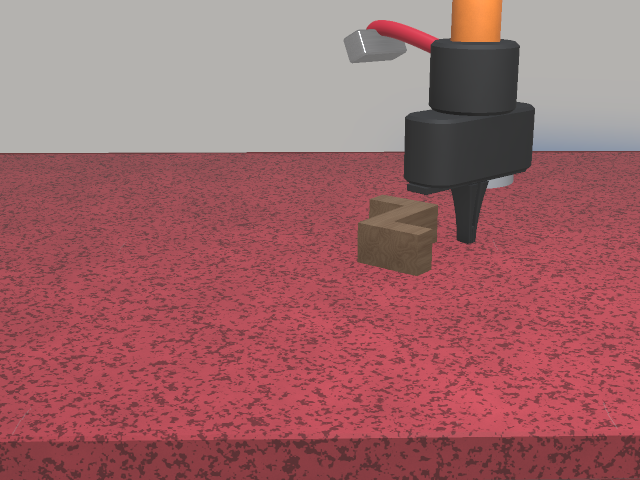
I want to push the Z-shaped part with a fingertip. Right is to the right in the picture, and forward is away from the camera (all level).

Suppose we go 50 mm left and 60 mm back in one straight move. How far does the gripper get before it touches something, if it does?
About 55 mm
